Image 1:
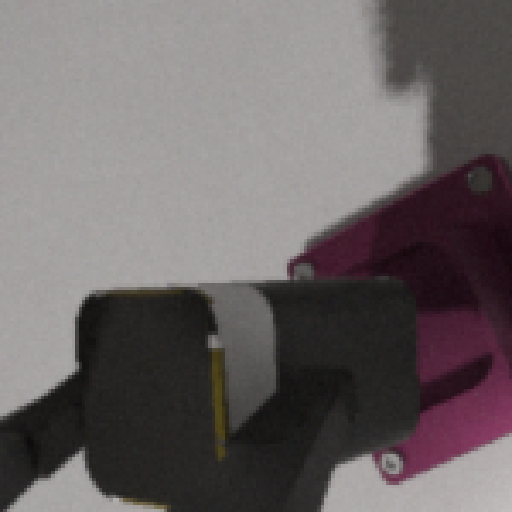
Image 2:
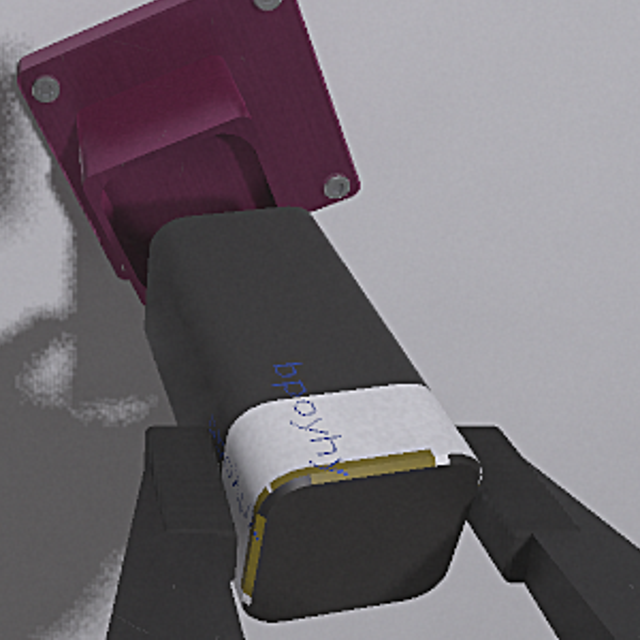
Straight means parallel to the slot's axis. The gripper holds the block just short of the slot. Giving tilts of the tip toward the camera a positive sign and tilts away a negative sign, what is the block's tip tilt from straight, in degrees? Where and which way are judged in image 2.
+6°

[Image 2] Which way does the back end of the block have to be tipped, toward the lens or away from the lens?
Toward the lens

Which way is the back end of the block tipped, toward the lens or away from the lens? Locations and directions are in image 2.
Away from the lens

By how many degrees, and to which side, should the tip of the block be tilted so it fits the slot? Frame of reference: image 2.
7° to the right

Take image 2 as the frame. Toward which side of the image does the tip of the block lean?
Left

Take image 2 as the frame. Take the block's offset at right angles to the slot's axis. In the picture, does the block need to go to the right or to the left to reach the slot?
It needs to go to the left.

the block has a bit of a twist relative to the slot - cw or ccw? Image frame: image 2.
cw
